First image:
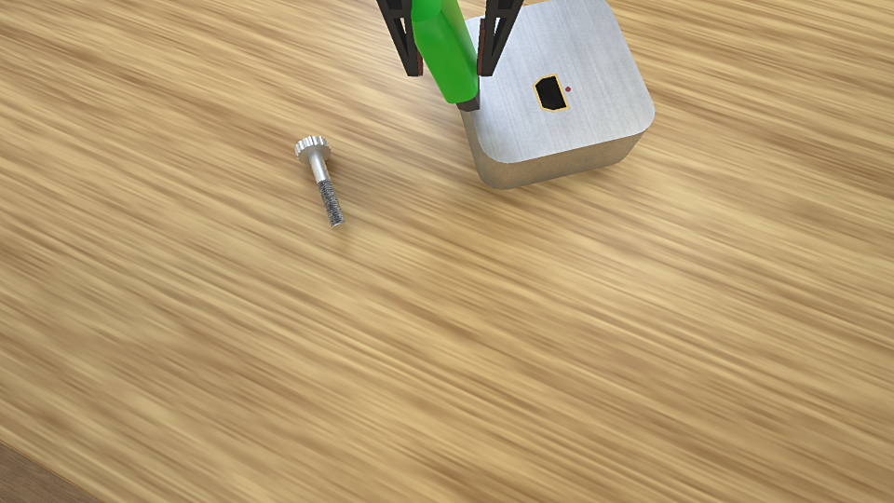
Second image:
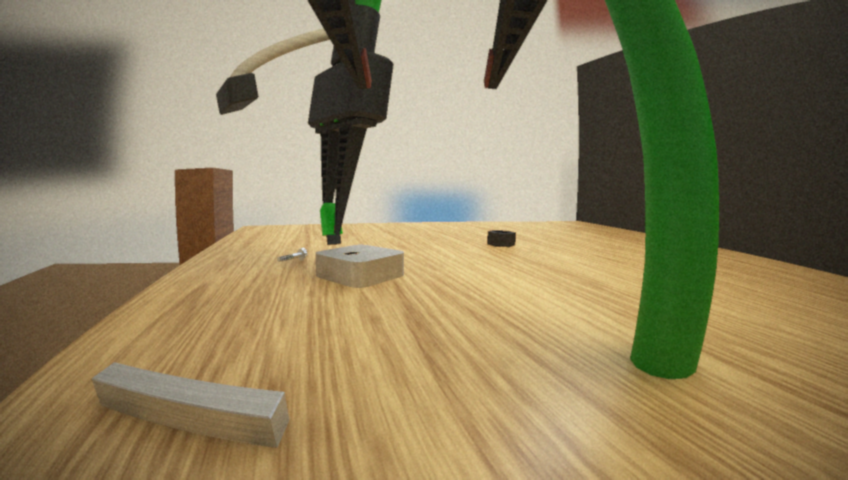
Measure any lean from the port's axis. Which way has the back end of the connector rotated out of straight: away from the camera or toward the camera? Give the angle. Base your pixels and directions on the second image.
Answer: Away from the camera, 16.3°
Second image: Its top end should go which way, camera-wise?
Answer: Toward the camera.
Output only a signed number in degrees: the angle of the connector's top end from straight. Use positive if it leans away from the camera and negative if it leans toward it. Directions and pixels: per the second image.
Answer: 16.3
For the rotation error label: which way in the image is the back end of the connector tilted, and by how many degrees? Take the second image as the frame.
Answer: Left, 5.8°
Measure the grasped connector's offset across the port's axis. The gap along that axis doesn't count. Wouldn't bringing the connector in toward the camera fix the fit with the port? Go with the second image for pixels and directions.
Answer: Yes
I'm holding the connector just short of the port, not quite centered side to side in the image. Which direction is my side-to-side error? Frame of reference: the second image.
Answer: Leftward.
